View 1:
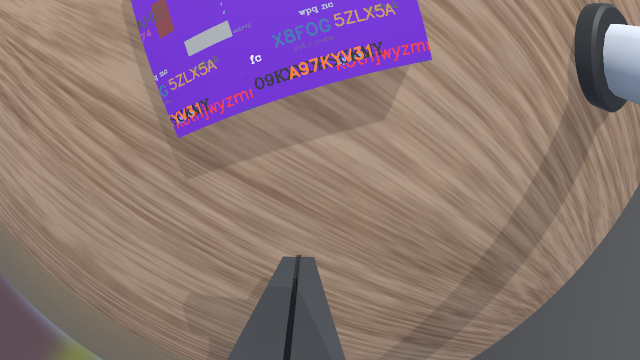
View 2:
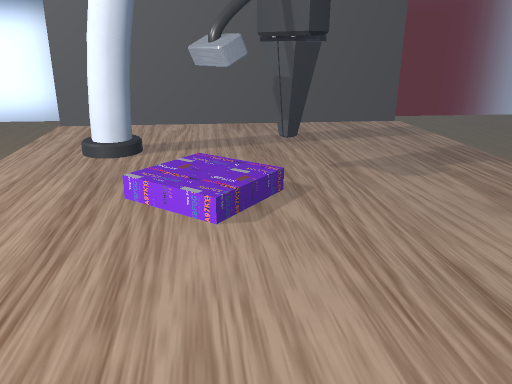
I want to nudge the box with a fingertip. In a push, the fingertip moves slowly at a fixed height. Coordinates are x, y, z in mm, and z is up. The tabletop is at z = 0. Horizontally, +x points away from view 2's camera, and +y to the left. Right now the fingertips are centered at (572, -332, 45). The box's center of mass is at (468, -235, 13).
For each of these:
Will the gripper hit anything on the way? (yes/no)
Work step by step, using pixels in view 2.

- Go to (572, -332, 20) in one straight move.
Path of the gripper's tip: (288, 136) to (287, 154)
Height above the table: 45 mm to 20 mm
Nothing is in the way.
Answer: no
